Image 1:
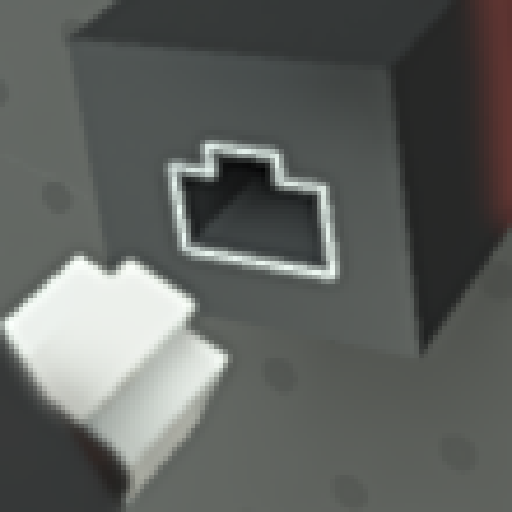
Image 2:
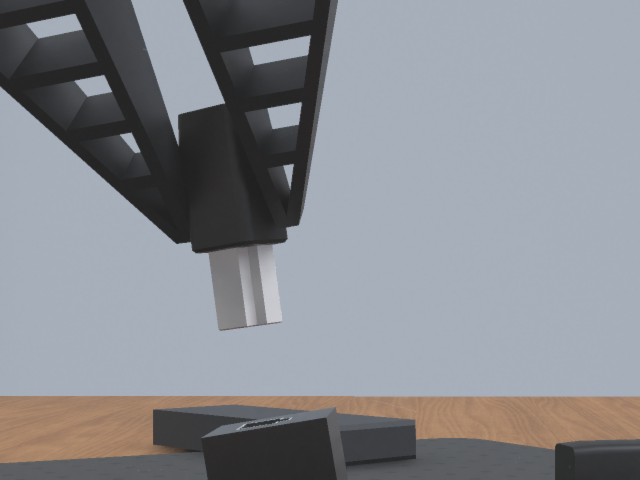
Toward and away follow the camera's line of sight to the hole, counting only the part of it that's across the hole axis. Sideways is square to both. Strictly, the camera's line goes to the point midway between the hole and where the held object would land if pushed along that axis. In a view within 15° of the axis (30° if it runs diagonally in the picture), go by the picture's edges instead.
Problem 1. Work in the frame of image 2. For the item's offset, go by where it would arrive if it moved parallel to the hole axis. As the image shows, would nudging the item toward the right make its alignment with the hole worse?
Yes

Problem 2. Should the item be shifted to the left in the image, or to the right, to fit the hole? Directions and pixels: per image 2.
It should be shifted to the left.

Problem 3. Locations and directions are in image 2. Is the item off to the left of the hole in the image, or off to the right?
It's off to the right.

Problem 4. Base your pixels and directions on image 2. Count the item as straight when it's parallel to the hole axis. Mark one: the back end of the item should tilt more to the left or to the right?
left

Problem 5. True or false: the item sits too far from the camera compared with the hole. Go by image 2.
False

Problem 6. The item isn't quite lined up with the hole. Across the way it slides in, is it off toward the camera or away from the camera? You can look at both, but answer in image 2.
toward
